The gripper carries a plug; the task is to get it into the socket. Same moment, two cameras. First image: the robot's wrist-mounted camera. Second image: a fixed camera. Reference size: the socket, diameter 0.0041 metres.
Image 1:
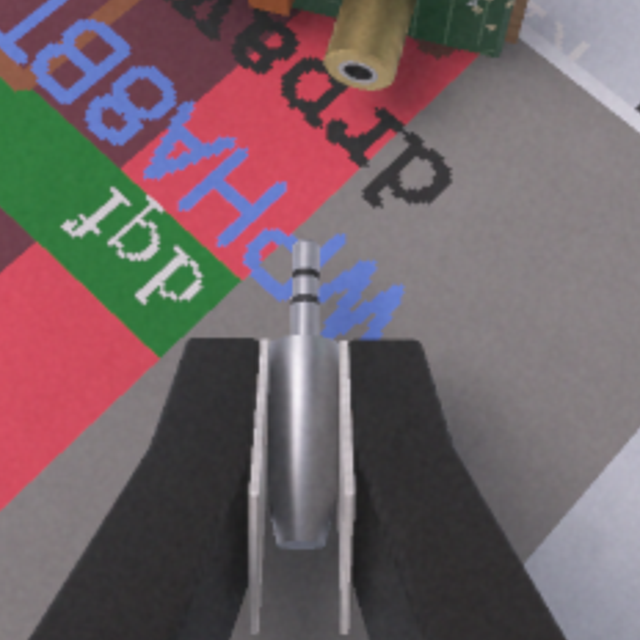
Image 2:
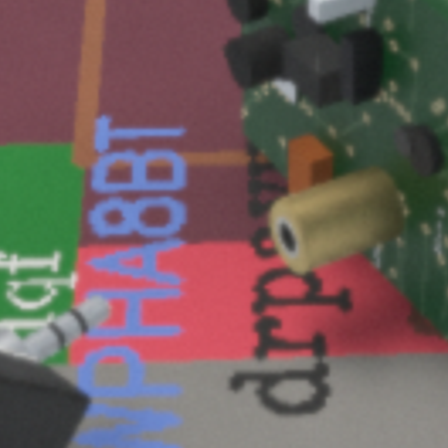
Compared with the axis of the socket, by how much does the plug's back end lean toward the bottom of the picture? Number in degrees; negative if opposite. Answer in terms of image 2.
11
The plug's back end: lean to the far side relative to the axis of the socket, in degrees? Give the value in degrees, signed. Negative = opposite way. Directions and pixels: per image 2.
-10
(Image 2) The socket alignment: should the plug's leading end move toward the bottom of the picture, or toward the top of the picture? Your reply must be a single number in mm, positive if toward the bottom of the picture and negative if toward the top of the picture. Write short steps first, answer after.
Tip at [104, 305], socket at [287, 237]
Gap along the axis ≈ 26.6 mm
Pushed straight in, it lands at [287, 237]
Its miss has a component of 0.2 px toward the bottom of the picture
Scale that way ≈ 7.68 px/mm
Offset = 0.2 / 7.68 = 0.0 mm
=> 0.0
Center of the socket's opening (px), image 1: [358, 72]
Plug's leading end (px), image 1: [306, 242]
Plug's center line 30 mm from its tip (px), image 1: [302, 472]
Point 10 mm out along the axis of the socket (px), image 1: [339, 133]
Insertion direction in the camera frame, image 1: [0.25, -0.85, 0.46]
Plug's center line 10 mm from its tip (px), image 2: [42, 344]
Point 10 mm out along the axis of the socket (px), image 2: [220, 262]
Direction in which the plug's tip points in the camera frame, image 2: [0.69, -0.39, 0.61]
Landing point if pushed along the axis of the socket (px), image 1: [358, 72]
